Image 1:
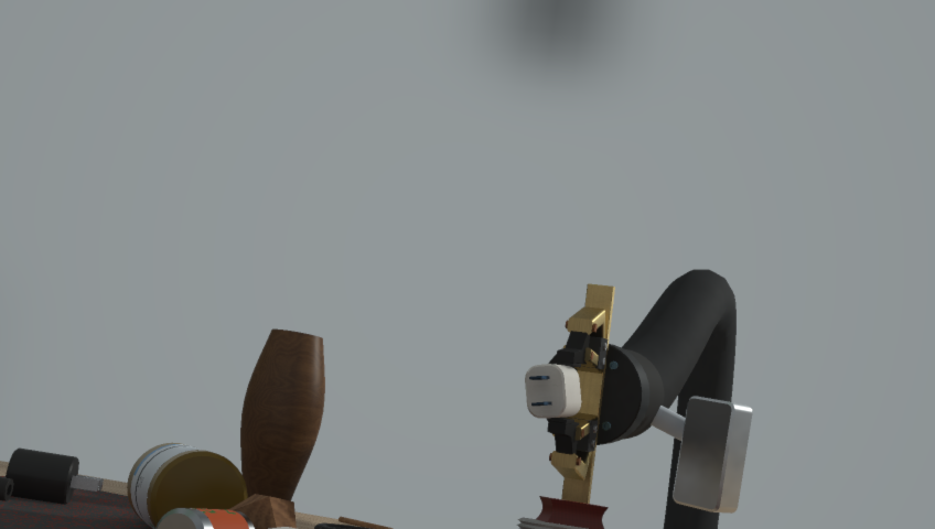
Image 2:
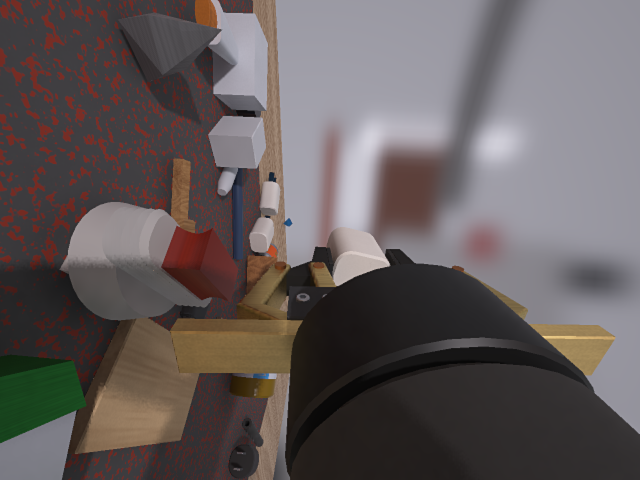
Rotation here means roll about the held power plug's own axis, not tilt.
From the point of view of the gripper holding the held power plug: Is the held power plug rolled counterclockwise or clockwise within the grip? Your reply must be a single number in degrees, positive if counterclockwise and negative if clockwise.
-12.4
